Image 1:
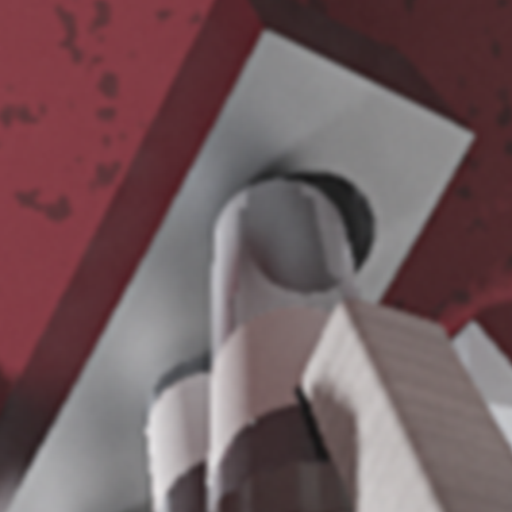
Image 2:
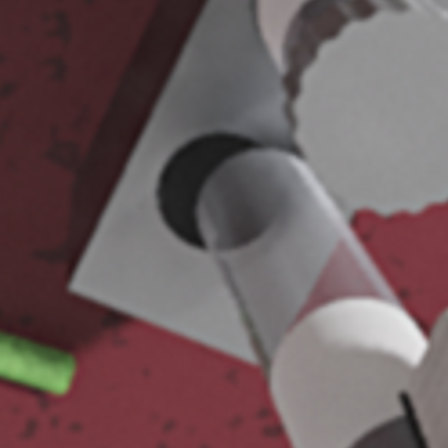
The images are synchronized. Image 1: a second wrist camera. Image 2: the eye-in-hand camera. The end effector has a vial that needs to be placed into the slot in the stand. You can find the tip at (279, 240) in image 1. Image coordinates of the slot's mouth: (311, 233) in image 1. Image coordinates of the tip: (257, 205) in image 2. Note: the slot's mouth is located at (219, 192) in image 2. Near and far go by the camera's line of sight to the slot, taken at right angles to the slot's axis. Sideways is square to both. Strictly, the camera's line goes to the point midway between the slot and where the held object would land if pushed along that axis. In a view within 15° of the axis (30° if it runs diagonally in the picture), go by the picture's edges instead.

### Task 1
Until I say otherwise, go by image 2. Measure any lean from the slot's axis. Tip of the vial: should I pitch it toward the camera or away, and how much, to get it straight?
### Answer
Away, 4°
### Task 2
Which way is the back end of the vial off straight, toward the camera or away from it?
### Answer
Away from the camera, by 4°.
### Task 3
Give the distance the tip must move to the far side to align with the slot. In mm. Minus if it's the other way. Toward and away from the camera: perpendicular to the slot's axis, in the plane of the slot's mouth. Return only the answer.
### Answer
-2
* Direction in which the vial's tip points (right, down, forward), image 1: [0.14, -0.32, 0.94]
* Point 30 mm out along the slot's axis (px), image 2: (239, 265)
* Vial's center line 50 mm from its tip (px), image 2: (340, 356)
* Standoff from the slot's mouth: 5 mm
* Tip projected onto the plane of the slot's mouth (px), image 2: (254, 195)
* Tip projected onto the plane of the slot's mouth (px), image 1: (275, 229)
